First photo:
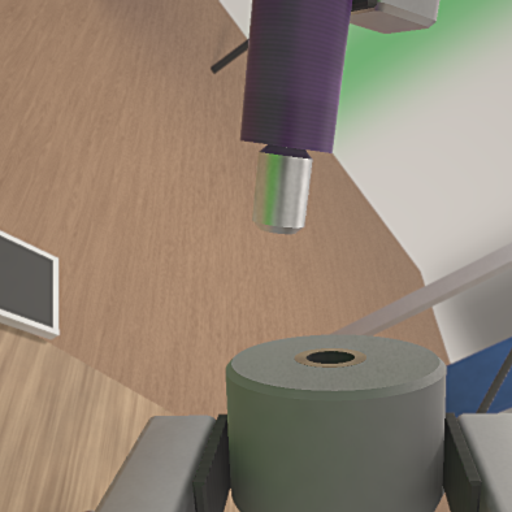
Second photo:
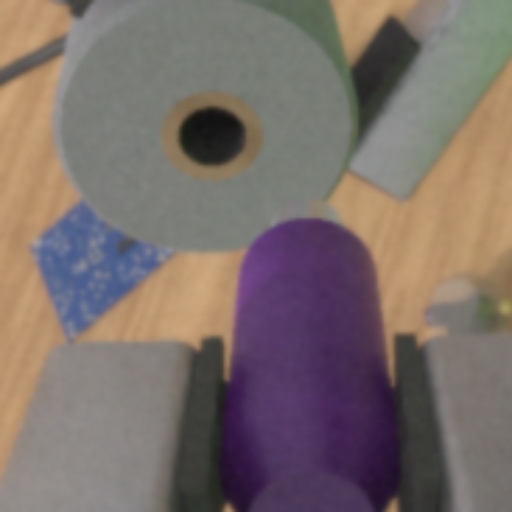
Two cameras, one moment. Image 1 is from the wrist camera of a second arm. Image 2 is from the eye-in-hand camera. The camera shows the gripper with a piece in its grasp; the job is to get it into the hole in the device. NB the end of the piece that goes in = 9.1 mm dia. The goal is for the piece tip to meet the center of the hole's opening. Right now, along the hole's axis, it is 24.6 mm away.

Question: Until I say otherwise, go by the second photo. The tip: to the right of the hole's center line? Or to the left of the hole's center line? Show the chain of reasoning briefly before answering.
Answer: Tip at (307, 228), hole at (212, 136)
Gap along the axis ≈ 24.6 mm
Pushed straight in, it lands at (293, 130)
Its miss has a component of 81.7 px to the right
Scale that way ≈ 7.29 px/mm
Offset = 81.7 / 7.29 = 11.2 mm
=> Right
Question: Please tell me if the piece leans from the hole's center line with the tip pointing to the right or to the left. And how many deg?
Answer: Right, 4°
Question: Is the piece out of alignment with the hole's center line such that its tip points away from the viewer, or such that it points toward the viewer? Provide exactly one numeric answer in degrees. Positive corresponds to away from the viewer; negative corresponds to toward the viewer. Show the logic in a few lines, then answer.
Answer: If it were straight, the piece would be seen about 34° from end-on
It's seen about 25° from end-on
Its tail end leans 34 - 25 = 9° toward the viewer, so its tip points away from the viewer
=> +9
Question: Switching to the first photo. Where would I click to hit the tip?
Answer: (277, 230)
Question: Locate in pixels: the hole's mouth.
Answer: (330, 357)
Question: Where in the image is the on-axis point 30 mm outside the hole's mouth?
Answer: (328, 198)
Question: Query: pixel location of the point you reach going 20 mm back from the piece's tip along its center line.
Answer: (290, 109)
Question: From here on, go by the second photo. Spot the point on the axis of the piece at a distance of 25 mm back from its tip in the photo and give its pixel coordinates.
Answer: (308, 331)
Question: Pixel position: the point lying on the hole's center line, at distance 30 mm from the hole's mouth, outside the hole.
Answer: (214, 261)
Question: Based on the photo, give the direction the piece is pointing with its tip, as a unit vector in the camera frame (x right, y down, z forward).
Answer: [-0.04, -0.36, 0.93]
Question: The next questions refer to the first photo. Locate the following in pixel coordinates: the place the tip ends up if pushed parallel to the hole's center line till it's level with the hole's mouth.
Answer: (281, 367)
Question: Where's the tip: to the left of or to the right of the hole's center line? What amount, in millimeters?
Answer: Left, 9.2 mm
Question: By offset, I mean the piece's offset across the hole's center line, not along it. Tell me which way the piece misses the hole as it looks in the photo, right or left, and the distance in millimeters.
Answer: Left, 9.2 millimeters
